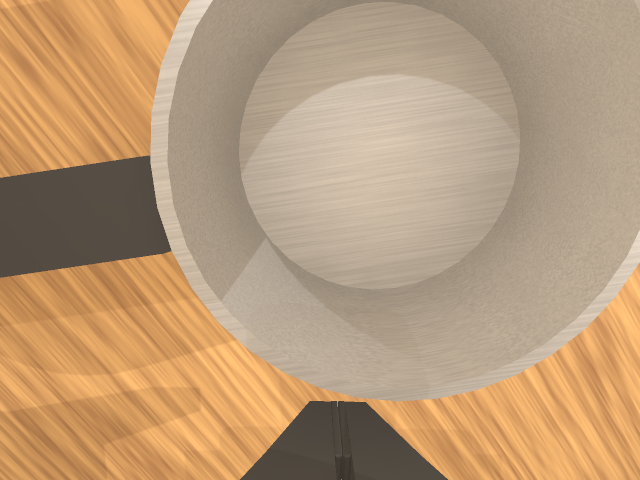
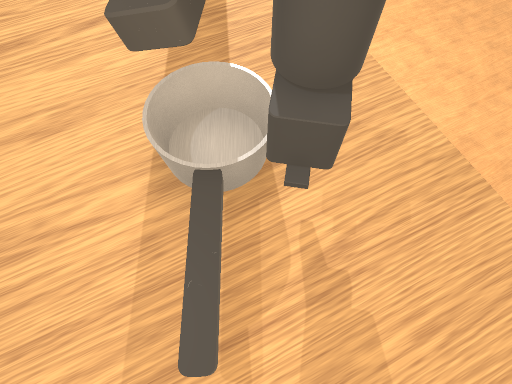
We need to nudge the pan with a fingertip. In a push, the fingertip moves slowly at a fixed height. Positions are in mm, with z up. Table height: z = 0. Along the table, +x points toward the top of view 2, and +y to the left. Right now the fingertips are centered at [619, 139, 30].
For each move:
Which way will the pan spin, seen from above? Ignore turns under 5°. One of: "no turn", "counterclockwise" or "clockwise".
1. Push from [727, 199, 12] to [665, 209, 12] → no turn
